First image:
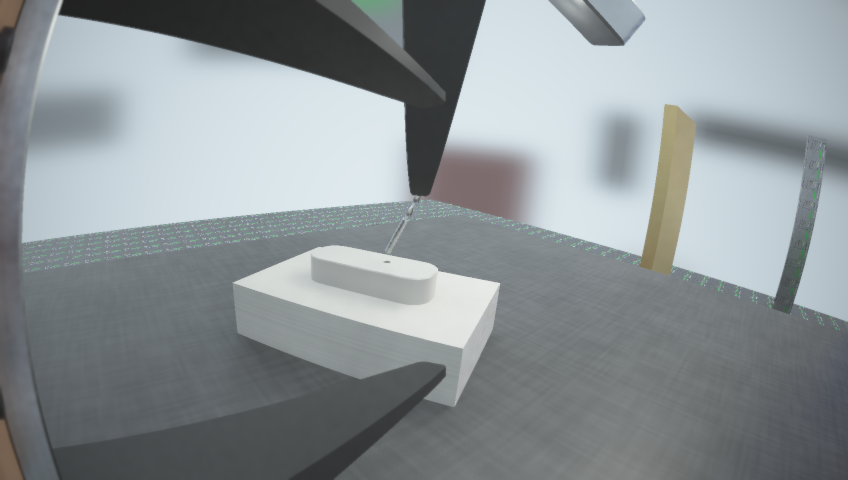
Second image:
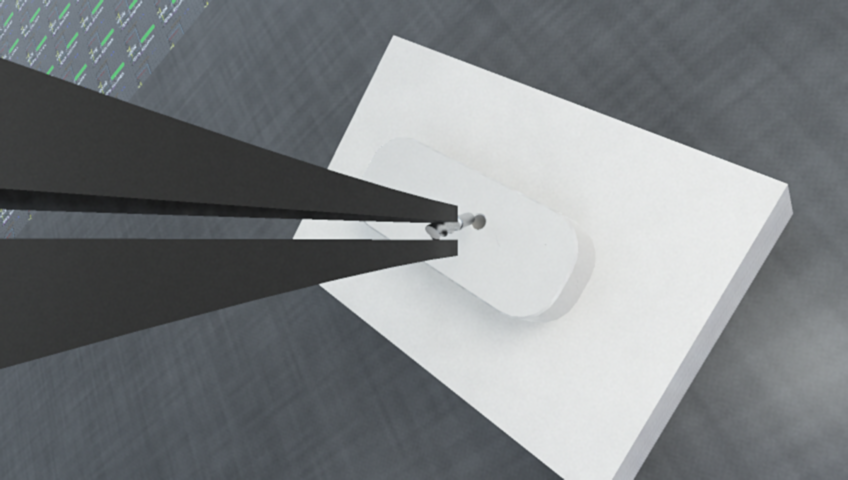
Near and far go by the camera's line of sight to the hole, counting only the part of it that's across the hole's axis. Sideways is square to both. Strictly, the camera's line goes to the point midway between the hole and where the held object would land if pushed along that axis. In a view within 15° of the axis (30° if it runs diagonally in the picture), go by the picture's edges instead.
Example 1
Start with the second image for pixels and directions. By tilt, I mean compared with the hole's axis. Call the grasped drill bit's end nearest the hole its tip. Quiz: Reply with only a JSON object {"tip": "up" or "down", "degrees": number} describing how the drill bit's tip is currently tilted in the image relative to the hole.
{"tip": "up", "degrees": 5}

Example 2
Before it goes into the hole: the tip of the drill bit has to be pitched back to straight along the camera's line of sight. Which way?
Toward the lens

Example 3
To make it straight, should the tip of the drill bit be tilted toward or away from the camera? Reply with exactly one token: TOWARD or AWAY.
TOWARD

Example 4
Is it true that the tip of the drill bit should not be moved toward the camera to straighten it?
No
